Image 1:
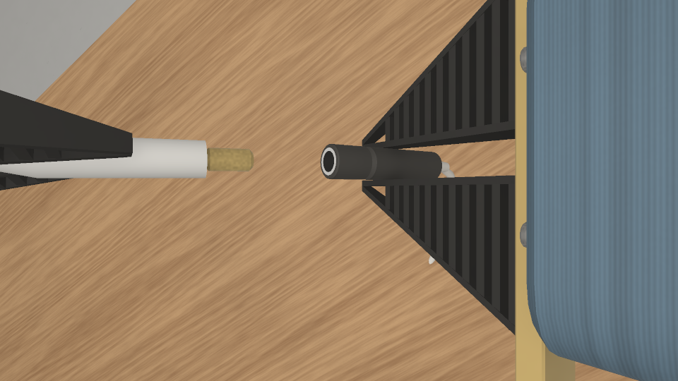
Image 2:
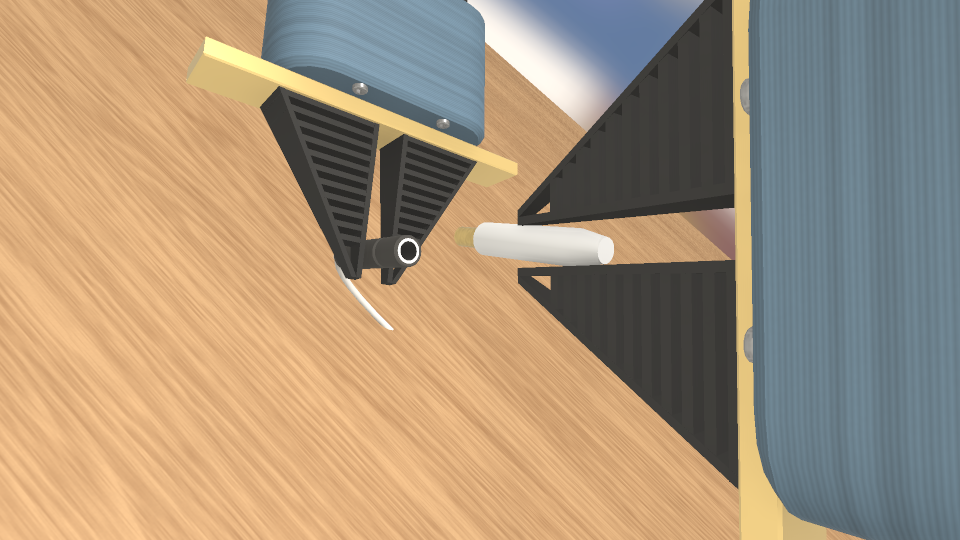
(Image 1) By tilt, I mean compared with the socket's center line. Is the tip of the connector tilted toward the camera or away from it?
toward
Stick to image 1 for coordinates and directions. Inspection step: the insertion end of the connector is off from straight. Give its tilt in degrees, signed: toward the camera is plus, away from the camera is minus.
7°
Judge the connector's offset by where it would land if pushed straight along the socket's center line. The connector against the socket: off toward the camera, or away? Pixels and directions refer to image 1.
toward the camera
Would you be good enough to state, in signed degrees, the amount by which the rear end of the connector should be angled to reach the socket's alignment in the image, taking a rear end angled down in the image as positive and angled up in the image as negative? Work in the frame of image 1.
-2°
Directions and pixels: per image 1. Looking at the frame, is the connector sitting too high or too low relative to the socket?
Too low
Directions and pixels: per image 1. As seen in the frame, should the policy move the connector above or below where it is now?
Above
